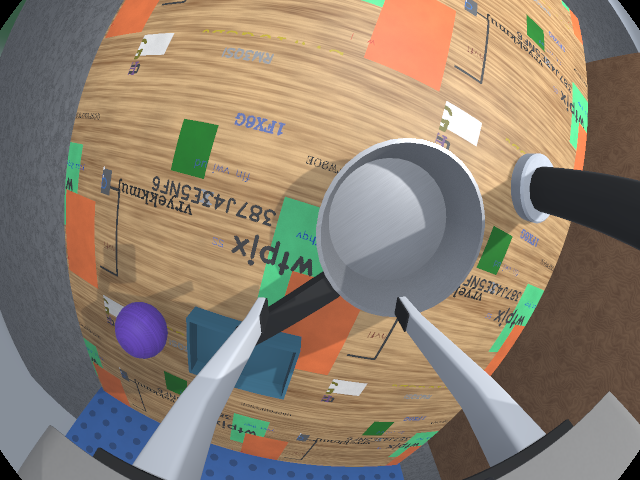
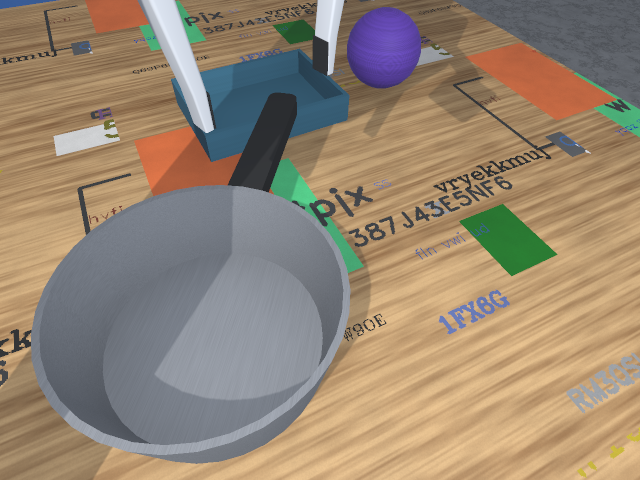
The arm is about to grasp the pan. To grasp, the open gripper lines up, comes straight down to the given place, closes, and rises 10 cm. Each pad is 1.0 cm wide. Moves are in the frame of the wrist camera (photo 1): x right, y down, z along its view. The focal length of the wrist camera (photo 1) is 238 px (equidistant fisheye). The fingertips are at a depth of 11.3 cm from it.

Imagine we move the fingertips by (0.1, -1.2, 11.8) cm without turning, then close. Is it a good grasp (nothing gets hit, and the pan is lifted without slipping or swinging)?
No
